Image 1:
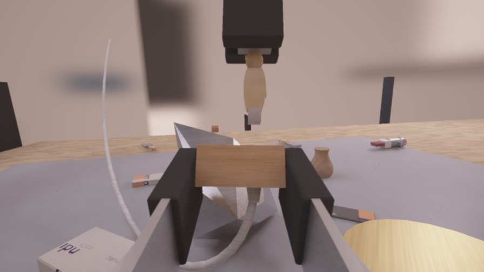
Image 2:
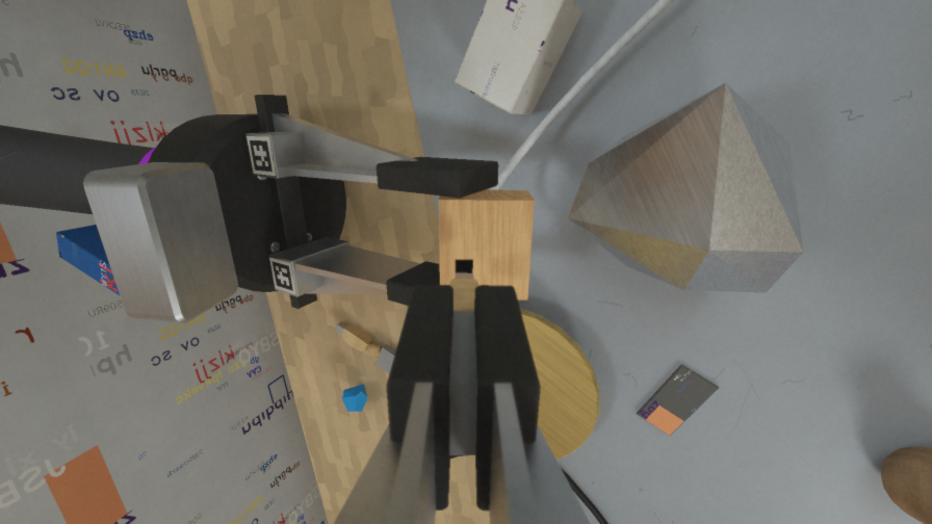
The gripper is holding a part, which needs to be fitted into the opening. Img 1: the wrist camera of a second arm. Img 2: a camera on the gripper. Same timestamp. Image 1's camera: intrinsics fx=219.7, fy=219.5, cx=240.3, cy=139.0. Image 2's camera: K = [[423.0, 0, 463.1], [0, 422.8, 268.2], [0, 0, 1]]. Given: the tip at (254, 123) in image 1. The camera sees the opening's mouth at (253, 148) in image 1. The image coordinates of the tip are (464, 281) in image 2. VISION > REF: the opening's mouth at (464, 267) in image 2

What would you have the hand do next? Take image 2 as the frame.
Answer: It's lined up and straight, so slide it straight in.
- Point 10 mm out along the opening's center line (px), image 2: (463, 279)
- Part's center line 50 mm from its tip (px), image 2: (463, 384)
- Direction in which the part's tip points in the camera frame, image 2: [0.00, -0.37, 0.93]
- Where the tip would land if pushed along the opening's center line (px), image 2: (464, 268)
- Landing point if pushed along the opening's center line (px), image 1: (254, 148)
